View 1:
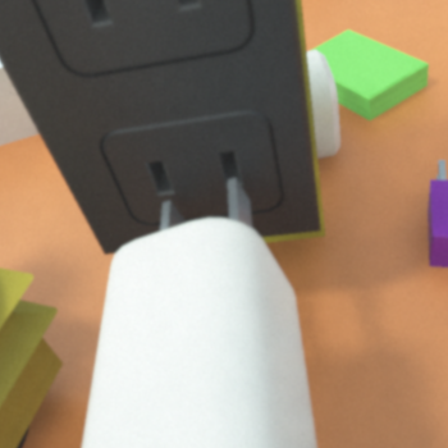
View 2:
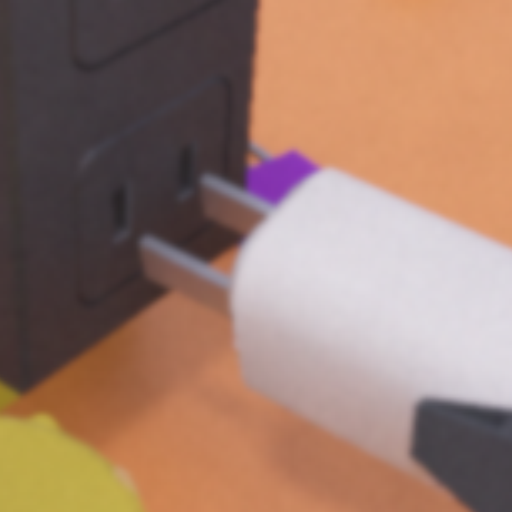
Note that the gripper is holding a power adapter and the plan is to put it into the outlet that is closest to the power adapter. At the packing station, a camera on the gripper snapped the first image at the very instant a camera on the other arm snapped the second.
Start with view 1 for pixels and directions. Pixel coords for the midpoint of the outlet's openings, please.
[194, 174]
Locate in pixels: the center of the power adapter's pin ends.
[206, 200]
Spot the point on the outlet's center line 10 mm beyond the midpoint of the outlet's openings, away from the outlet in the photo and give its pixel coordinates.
[191, 215]
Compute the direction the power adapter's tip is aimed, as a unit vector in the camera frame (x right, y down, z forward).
[0.00, -0.69, 0.72]
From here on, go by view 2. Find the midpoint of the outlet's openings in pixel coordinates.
[155, 191]
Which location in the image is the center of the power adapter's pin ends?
[174, 224]
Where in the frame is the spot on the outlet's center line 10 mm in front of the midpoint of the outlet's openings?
[215, 223]
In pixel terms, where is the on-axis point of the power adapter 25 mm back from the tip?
[334, 303]
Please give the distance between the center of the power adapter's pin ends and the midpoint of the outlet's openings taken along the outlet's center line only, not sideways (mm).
2
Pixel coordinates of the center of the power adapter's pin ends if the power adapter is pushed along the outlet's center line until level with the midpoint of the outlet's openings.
[160, 216]
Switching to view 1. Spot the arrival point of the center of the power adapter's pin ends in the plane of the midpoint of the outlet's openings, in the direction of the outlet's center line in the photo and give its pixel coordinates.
[206, 191]
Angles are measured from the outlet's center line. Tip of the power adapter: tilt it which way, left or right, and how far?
2.5° to the right
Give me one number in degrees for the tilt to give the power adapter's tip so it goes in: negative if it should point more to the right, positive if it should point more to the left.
-2.5°
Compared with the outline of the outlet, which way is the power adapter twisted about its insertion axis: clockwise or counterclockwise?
It's twisted counterclockwise.
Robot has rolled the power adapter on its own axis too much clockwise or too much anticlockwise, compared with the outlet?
anticlockwise
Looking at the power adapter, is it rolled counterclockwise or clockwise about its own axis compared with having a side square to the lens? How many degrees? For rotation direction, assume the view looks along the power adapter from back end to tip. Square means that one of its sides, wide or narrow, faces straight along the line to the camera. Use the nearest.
25.5° counterclockwise
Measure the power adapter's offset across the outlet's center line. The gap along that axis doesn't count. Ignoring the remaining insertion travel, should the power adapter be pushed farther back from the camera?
No.
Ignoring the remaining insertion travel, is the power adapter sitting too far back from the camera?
Yes.
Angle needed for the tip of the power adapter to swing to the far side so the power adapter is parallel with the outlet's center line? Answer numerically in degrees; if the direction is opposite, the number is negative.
-0.8
